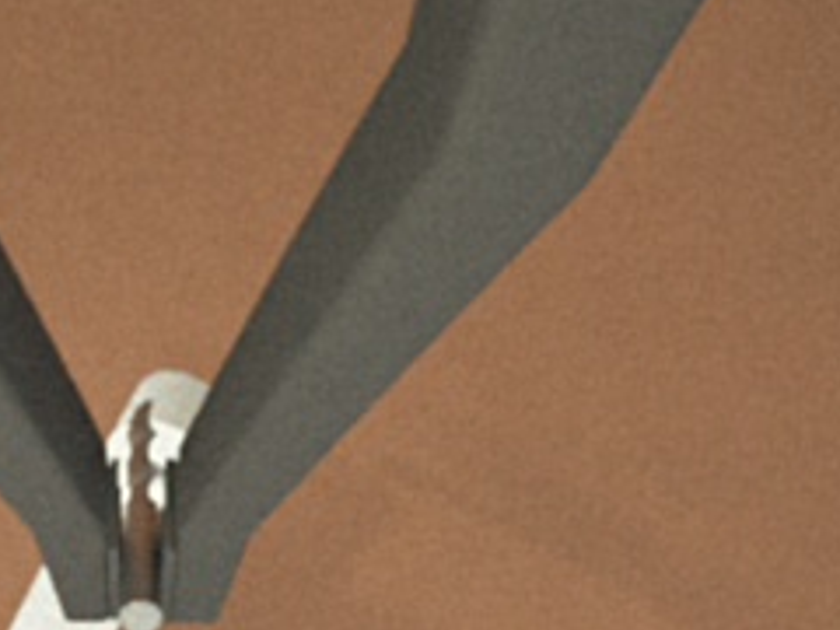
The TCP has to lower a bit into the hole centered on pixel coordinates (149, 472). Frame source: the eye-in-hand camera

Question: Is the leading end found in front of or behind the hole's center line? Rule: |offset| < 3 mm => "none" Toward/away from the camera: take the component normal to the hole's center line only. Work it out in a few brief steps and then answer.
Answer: Leading end at [142, 410], hole at [149, 472]
Gap along the axis ≈ 3.3 mm
Pushed straight in, it lands at [148, 399]
Its miss has a component of 65.9 px toward the viewer
Scale that way ≈ 4.36 px/mm
Offset = 65.9 / 4.36 = 15.1 mm
Final answer: in front
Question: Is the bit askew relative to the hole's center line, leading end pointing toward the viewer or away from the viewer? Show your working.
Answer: Leading end at [142, 410]
50 mm back along its center line: [141, 582]
If it were straight, that would be at [39, 618]
The difference has a component of 60.4 px toward the viewer
At about 5.0 px/mm, that's 60.4 / 5.0 = 12.1 mm
Its back end leans asin(12.1 / 50) = 14° that way, so its leading end points away from the viewer
Final answer: away
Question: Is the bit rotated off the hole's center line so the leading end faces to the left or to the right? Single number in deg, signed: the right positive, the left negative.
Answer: -11
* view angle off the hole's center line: 41 degrees
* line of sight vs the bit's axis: 26 degrees
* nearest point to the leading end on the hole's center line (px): [144, 483]
